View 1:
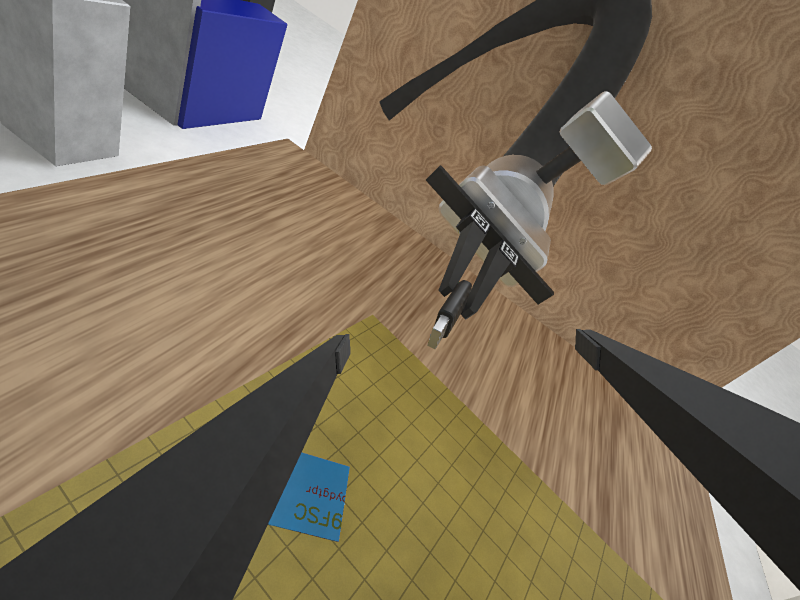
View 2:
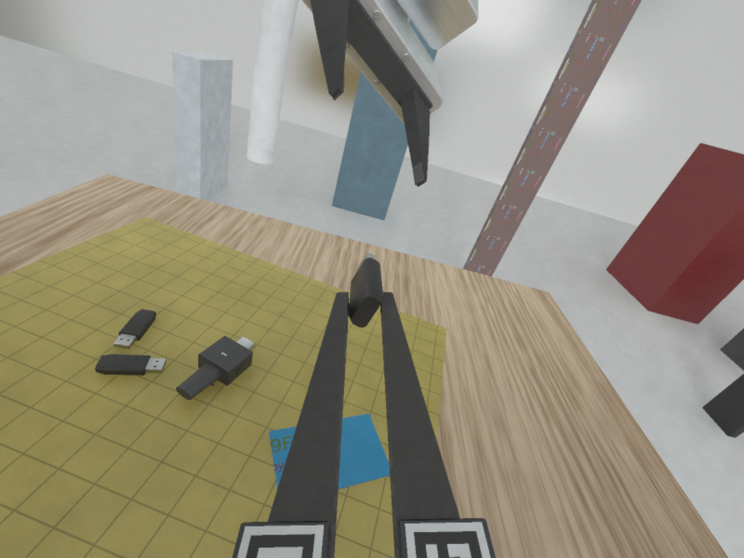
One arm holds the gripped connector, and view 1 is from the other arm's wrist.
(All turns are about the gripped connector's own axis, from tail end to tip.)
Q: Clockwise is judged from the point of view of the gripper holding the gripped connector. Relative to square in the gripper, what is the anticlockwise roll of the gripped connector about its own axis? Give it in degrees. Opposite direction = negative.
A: -29.5
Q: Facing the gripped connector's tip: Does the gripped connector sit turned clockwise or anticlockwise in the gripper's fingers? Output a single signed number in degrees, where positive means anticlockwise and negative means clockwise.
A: 29.5
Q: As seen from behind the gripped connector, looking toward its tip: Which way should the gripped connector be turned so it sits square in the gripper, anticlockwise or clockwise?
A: Anticlockwise
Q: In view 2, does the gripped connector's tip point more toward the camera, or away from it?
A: Away
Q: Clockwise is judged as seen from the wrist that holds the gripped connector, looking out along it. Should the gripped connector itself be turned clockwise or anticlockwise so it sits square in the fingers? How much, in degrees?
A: Anticlockwise, 29.5°
